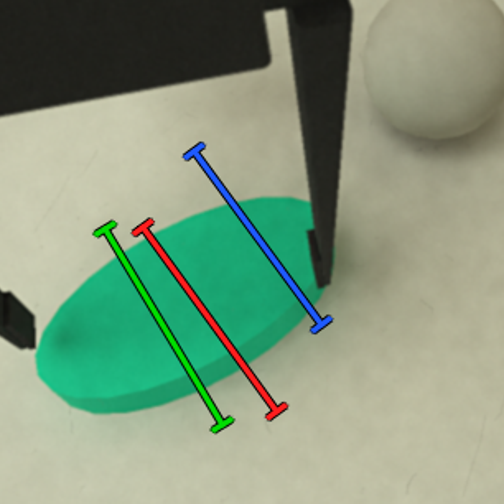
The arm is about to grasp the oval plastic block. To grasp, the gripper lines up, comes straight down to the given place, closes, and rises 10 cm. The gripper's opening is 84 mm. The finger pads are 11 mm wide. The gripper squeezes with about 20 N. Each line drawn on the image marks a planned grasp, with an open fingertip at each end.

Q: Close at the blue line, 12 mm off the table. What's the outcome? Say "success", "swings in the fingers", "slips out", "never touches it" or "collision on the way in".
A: success
